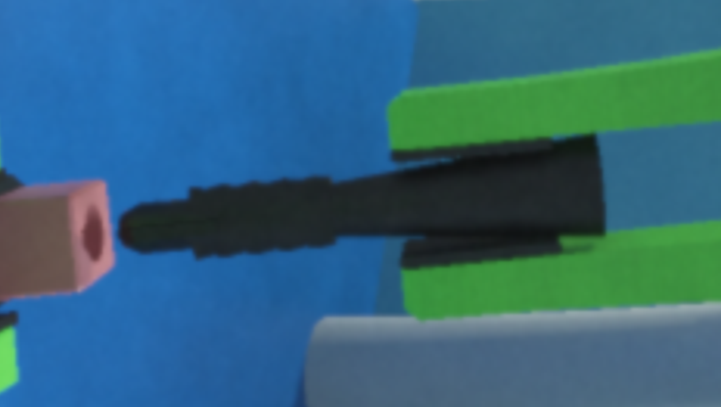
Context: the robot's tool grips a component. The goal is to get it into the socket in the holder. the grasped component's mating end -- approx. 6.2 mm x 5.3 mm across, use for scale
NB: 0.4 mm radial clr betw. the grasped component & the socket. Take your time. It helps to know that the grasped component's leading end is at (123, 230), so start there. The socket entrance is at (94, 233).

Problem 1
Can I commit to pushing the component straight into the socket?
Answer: Yes. It's lined up and straight, so push it straight in.
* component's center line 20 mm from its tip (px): (322, 211)
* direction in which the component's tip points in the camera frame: [-0.99, 0.09, -0.10]
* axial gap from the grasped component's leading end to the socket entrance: 2.9 mm
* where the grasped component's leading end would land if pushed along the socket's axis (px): (94, 233)
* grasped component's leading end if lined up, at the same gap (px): (123, 230)
